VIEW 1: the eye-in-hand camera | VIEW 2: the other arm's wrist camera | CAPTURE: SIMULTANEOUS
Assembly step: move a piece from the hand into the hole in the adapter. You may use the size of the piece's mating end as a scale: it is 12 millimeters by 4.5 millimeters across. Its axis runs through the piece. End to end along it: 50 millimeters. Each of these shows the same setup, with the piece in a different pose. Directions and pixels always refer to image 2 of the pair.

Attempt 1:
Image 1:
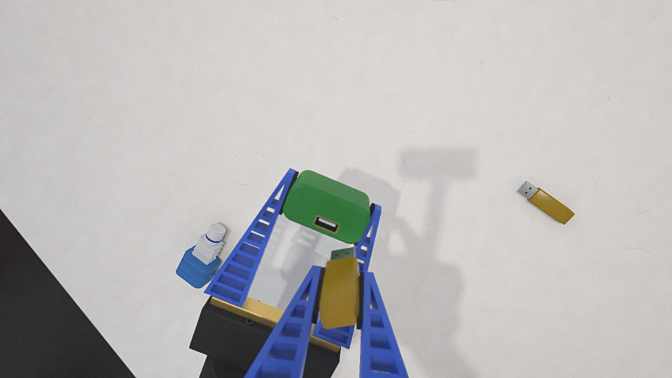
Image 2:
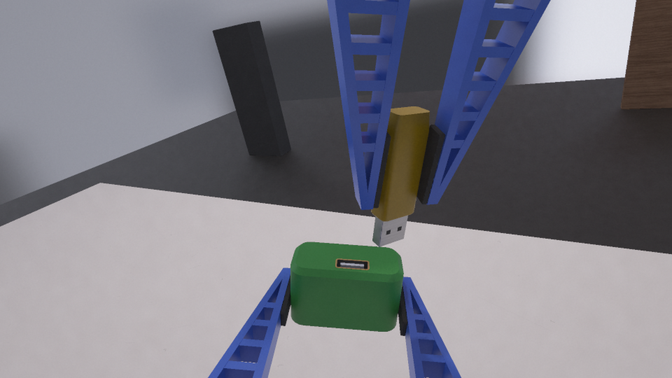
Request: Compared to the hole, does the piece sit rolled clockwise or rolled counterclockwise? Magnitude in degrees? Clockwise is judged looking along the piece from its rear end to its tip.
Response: 36 degrees counterclockwise
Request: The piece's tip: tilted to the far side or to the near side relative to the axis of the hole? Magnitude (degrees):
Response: 2 degrees to the far side
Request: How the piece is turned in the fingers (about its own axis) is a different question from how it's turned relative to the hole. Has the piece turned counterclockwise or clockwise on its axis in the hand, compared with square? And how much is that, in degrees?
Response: 18 degrees counterclockwise

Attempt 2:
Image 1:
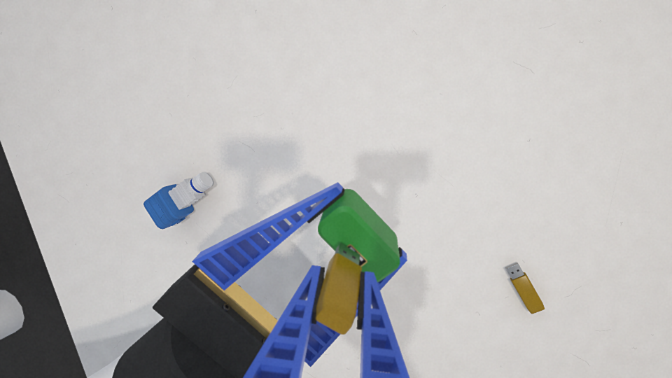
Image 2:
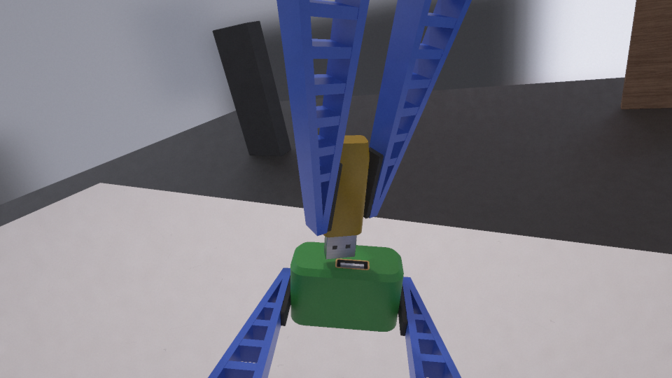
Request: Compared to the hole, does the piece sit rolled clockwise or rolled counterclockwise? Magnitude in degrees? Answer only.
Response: 16 degrees counterclockwise
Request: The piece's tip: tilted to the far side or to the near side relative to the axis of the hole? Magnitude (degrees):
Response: 4 degrees to the far side
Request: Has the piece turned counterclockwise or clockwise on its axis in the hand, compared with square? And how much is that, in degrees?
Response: 26 degrees clockwise
